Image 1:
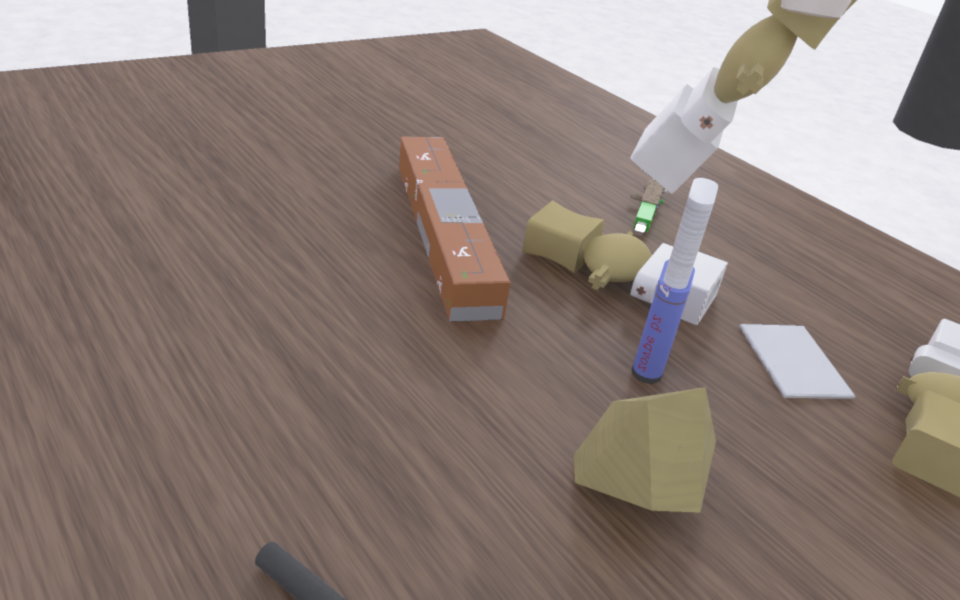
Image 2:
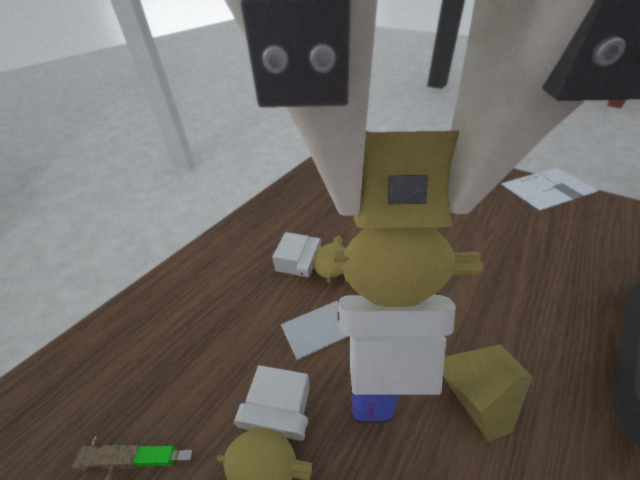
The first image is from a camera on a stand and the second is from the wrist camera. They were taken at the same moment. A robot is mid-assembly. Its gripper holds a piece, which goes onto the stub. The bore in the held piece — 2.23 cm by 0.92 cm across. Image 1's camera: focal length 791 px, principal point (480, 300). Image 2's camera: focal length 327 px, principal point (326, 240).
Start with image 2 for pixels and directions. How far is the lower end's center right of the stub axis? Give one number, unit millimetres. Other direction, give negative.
5.8
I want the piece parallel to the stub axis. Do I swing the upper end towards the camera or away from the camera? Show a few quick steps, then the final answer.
Lower end at (392, 377)
50 mm back along its center line: (398, 254)
If it were straight, that would be at (412, 298)
The difference has a component of 50.8 px away from the camera
At about 2.35 px/mm, that's 50.8 / 2.35 = 21.6 mm
Its upper end leans asin(21.6 / 50) = 26° that way, so its lower end points towards the camera
Answer: towards
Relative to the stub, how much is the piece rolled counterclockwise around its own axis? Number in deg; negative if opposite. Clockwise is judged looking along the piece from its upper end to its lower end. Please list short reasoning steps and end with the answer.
Across its lower end, its midline runs from (351, 377) to (434, 377)
Matched to the stub, that would run from (351, 377) to (434, 377)
So it's rolled about 0°
Answer: 0
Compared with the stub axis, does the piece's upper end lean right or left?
left
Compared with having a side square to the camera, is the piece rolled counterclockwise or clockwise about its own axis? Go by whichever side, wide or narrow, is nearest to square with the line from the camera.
counterclockwise
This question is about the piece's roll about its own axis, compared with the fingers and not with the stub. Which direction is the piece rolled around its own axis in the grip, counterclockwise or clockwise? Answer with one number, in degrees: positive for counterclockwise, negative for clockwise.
0
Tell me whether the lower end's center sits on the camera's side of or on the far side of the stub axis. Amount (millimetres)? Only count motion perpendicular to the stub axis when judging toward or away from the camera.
camera's side, 17.3 mm
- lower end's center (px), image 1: (658, 160)
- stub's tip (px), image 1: (703, 190)
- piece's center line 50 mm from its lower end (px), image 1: (763, 49)
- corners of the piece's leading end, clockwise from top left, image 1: (645, 128), (684, 160), (671, 195), (629, 159)
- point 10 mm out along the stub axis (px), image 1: (711, 165)
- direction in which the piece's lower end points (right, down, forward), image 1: [-0.53, 0.59, 0.60]
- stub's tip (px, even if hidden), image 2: (385, 343)
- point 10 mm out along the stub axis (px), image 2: (387, 331)
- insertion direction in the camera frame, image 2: [0.02, 0.73, 0.68]
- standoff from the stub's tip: 6.8 mm
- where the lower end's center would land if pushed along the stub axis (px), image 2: (390, 384)
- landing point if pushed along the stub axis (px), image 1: (653, 177)
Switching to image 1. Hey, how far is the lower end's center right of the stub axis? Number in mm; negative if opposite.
-18.2
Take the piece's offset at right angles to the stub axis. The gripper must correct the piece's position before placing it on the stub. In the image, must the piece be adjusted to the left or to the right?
To the right
